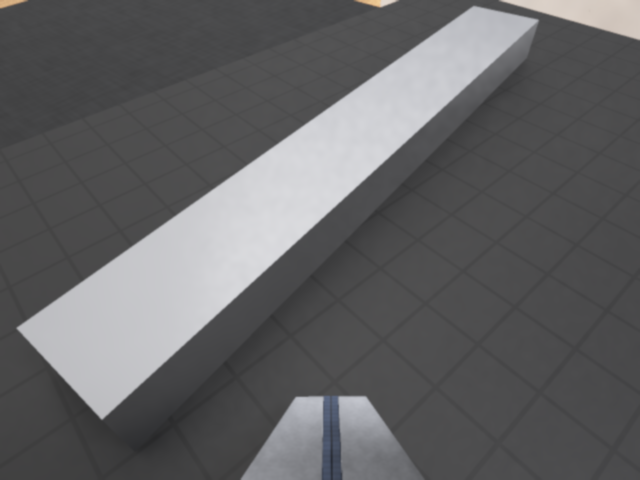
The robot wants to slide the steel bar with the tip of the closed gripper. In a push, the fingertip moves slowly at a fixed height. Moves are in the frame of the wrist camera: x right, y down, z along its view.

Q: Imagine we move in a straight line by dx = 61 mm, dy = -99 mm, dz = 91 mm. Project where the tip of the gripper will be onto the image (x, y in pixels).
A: (460, 109)

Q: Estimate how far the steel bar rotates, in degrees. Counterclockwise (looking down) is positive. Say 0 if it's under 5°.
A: 0
